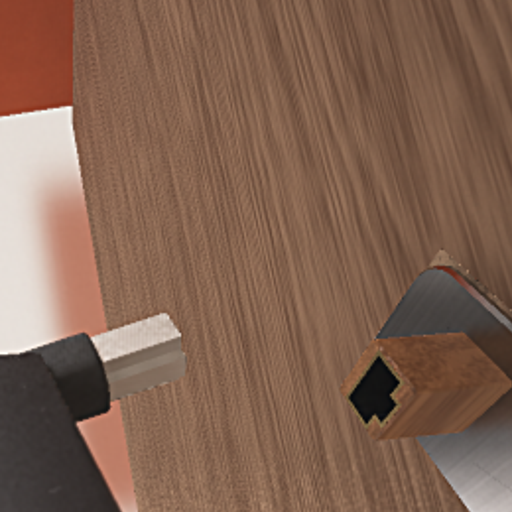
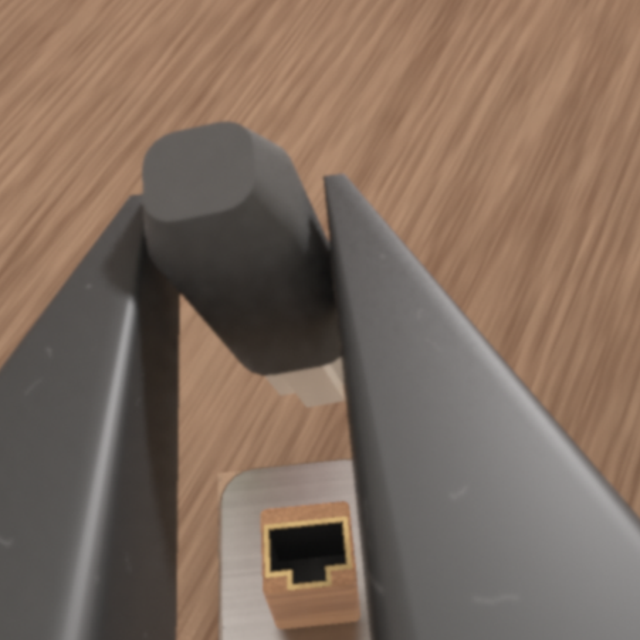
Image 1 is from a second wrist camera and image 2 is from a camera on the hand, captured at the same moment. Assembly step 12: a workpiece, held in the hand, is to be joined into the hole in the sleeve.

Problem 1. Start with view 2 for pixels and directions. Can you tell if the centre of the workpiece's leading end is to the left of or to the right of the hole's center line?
Right
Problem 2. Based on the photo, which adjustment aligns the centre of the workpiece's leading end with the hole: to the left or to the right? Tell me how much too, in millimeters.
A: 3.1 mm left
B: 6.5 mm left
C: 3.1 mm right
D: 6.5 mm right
B
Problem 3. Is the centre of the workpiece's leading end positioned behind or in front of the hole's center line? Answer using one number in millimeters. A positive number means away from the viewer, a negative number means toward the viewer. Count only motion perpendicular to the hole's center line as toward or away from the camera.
9.9
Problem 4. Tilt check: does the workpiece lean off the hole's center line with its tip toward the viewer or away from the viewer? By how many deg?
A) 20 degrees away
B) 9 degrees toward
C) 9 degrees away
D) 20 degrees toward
C
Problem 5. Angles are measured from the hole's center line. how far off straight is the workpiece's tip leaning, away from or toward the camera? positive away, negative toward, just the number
+9°
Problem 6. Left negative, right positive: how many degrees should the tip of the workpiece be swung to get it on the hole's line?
-10°
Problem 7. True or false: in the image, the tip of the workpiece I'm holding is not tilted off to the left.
True
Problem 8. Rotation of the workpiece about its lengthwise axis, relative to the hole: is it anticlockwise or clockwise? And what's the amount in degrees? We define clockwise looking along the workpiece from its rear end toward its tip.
0 degrees
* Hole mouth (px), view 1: [372, 390]
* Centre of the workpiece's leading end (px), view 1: [173, 346]
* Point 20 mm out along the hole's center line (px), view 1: [269, 400]
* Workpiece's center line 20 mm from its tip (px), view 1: [72, 380]
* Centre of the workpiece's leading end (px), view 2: [321, 364]
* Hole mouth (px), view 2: [307, 546]
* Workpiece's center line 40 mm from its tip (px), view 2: [227, 216]
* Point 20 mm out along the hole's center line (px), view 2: [295, 494]
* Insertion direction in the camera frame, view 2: [0.05, 0.62, 0.78]
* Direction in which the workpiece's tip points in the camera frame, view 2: [0.20, 0.45, 0.87]
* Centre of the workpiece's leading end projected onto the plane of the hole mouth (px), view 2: [337, 480]
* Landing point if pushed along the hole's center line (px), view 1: [358, 331]
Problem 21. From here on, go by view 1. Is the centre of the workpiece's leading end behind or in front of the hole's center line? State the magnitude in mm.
Behind, 2.8 mm
